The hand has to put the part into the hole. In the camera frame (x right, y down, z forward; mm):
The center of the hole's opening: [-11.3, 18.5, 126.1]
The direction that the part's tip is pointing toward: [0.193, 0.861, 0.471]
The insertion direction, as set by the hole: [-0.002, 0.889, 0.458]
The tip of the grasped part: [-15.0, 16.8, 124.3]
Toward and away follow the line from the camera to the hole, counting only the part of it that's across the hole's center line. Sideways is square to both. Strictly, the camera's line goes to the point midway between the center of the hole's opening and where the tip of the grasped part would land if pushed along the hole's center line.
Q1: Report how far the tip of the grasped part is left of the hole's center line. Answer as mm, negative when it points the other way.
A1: +3.8
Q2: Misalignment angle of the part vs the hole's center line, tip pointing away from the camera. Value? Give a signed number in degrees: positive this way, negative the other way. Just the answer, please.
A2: 0.0
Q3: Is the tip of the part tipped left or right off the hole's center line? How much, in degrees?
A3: Right, 11.3°
